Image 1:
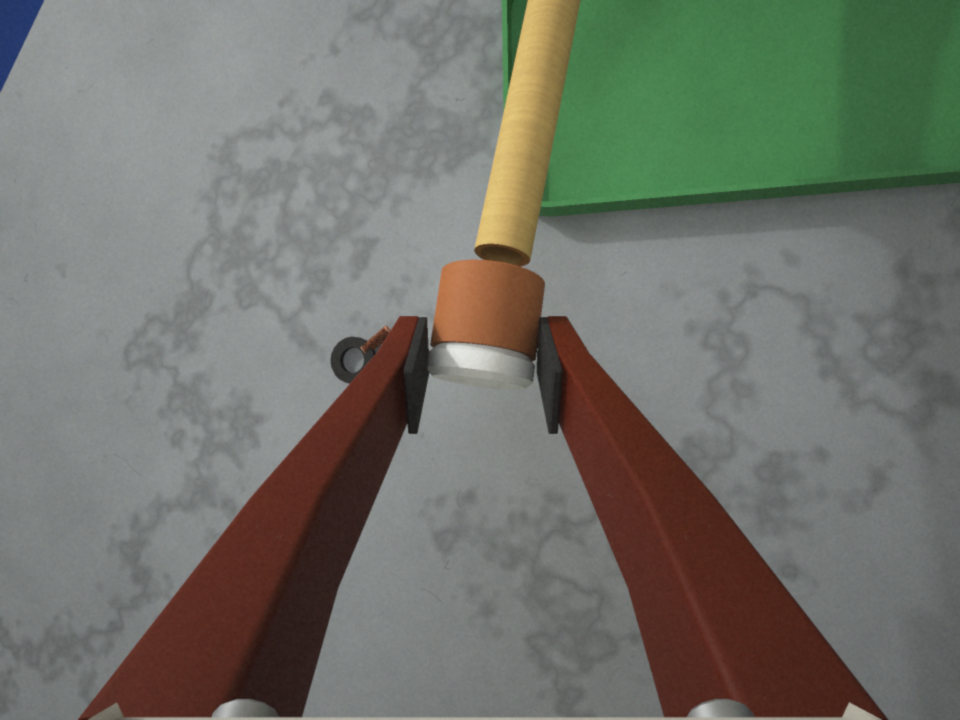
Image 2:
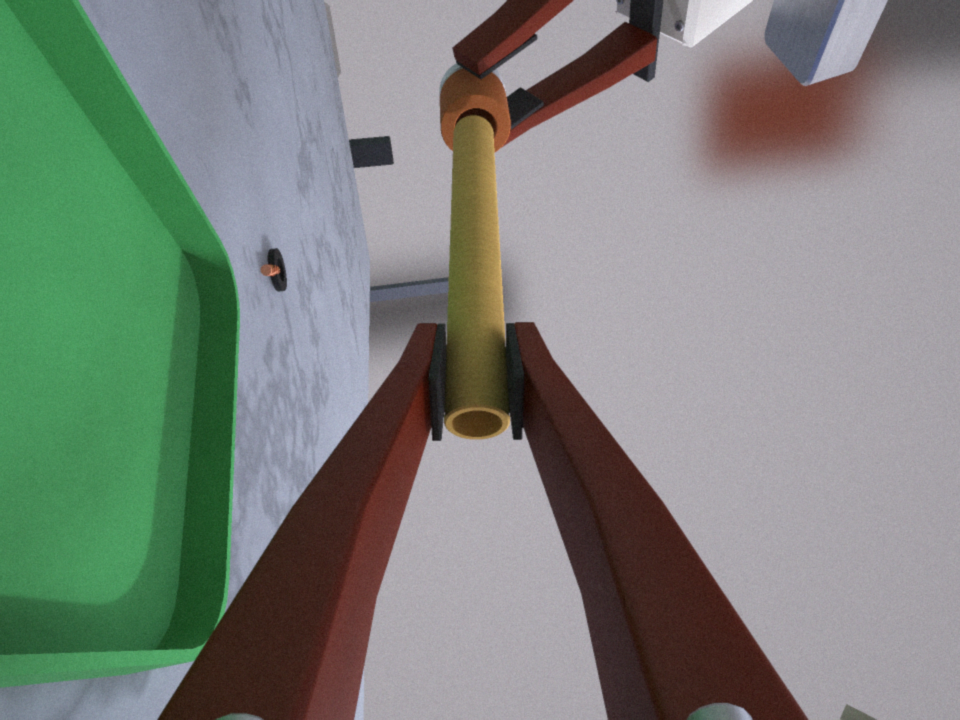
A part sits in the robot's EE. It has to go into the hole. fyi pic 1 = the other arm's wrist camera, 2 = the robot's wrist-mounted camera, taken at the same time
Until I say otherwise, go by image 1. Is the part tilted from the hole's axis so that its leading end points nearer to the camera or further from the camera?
nearer
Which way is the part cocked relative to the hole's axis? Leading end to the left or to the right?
left
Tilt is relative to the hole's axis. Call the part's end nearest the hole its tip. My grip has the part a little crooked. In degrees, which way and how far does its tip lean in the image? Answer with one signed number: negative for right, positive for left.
4°
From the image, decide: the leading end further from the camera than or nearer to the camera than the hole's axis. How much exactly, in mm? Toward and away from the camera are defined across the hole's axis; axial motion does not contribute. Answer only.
further, 1.0 mm
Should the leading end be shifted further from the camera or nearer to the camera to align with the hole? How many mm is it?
nearer, 1.0 mm
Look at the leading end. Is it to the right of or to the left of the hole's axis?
right
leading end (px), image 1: (502, 255)
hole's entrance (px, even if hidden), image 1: (493, 277)
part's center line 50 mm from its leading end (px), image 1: (534, 99)
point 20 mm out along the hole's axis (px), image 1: (502, 209)
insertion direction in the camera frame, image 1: [-0.14, 0.98, -0.15]
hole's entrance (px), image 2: (475, 128)
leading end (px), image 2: (473, 134)
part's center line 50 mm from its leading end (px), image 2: (474, 212)
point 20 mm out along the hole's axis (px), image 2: (478, 157)
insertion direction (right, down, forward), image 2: [-0.06, -0.81, 0.58]
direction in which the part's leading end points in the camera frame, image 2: [-0.02, -0.78, 0.63]
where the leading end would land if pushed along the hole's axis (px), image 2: (472, 125)
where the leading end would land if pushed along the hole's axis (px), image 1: (498, 279)
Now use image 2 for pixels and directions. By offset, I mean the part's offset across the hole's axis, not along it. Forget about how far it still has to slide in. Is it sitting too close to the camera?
Yes
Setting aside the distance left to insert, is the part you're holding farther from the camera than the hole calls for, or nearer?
Nearer
